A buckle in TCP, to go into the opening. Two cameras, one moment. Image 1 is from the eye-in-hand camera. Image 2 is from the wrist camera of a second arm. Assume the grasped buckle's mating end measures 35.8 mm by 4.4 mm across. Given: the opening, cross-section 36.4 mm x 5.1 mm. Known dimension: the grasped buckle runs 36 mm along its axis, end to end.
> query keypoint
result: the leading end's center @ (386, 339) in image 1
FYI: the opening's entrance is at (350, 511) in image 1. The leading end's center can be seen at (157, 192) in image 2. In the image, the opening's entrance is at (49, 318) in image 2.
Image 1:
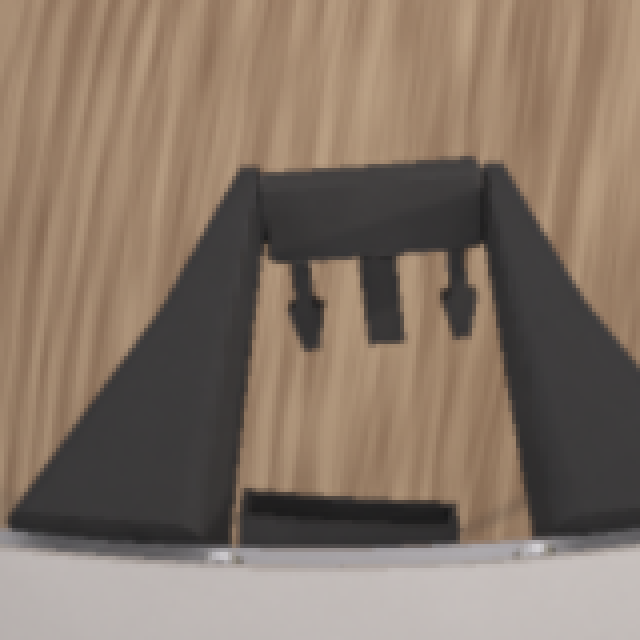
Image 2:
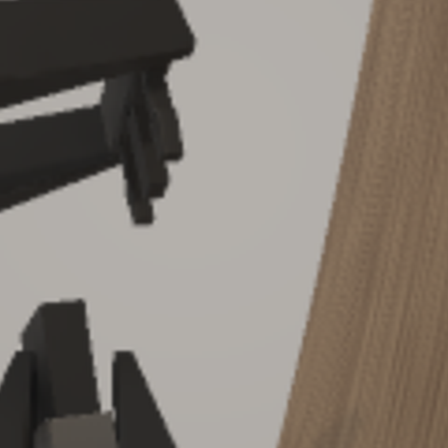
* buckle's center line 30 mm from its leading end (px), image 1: (371, 200)
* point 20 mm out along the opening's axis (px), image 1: (357, 429)
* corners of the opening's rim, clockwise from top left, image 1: (249, 493), (449, 506), (452, 525), (247, 512)
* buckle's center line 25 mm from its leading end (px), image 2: (135, 91)
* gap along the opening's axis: 22.8 mm
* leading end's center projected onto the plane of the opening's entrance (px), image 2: (175, 299)
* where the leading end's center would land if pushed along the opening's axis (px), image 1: (377, 429)

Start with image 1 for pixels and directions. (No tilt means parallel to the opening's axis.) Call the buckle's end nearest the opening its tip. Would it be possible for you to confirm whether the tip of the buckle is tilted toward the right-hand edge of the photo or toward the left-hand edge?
It is tilted toward the right-hand edge.

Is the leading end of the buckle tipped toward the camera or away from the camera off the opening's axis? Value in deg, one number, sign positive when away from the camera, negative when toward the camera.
0

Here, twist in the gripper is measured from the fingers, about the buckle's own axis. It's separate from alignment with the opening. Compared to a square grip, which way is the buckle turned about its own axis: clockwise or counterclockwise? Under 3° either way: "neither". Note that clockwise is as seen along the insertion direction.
neither

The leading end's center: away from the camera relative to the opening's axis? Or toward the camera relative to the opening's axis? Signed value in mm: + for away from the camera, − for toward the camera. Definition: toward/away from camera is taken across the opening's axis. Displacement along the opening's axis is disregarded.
25.4

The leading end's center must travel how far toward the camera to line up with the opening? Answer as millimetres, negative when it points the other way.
25.4

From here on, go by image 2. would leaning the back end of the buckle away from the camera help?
no

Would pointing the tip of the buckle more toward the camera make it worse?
Yes
